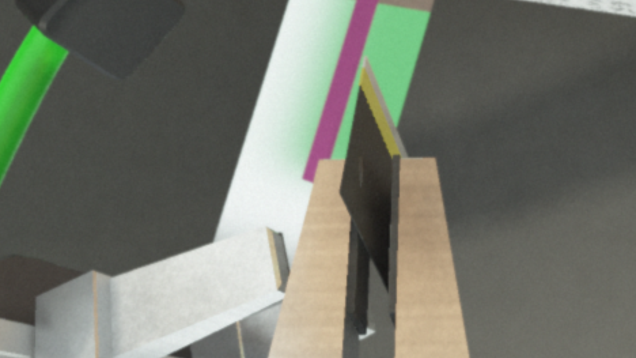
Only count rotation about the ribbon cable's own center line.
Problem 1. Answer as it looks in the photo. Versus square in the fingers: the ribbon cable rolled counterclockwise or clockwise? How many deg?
15 deg counterclockwise
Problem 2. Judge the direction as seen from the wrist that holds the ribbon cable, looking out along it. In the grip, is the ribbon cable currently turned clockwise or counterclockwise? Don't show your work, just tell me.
Counterclockwise
